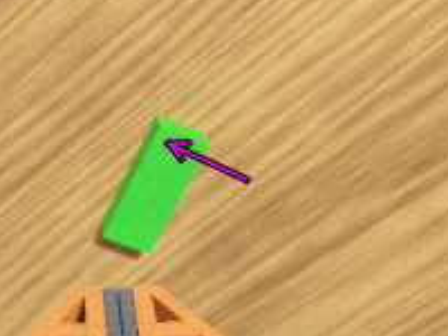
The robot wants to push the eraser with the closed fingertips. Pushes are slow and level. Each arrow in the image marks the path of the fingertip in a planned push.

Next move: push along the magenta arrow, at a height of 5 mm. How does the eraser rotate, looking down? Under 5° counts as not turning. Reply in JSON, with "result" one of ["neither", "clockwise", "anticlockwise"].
{"result": "anticlockwise"}

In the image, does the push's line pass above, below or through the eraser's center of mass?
Above it

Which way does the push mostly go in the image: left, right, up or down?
left

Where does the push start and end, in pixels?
From (247, 179) to (169, 143)
